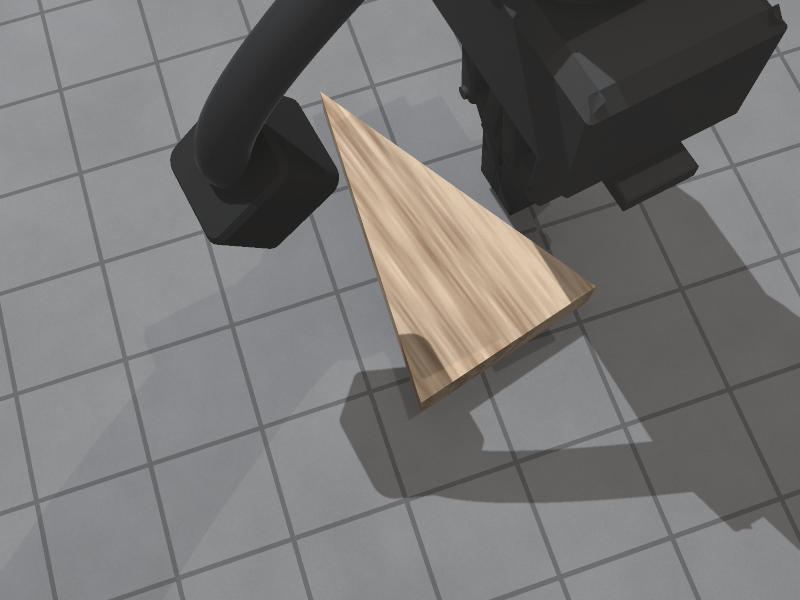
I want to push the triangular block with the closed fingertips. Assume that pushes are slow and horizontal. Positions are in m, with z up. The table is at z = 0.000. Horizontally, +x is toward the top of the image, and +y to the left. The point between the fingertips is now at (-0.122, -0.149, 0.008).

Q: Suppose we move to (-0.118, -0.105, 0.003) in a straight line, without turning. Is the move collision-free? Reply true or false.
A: false
